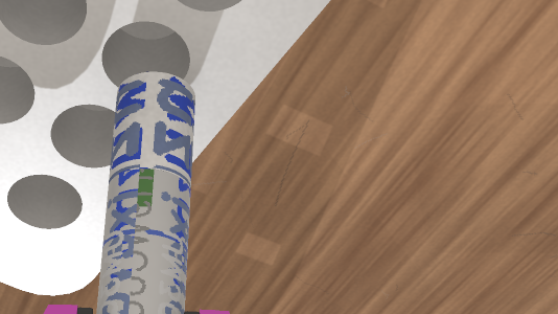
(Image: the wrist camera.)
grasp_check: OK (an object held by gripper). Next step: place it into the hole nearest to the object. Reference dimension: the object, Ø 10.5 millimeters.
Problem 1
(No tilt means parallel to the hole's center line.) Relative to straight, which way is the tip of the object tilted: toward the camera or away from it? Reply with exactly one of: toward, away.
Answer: toward

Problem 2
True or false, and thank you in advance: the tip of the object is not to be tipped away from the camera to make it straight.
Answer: False

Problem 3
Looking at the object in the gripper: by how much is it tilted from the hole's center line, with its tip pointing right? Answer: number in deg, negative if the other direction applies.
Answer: 1

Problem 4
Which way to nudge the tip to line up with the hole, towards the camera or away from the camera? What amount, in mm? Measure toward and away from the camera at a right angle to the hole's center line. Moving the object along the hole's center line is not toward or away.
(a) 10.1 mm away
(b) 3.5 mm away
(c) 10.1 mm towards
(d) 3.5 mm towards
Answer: d

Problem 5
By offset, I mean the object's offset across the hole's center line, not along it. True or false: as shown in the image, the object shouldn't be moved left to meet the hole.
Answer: False

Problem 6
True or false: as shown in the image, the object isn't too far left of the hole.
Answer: True
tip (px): (156, 94)
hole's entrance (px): (145, 60)
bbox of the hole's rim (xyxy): [102, 21, 189, 96]
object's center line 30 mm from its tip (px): (141, 299)
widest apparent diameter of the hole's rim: 88 px
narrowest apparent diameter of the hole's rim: 74 px
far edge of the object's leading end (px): (155, 116)
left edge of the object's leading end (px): (118, 91)
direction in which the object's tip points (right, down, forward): [0.06, -0.91, 0.40]
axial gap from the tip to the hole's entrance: 2.6 mm
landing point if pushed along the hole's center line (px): (156, 82)
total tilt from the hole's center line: 16°
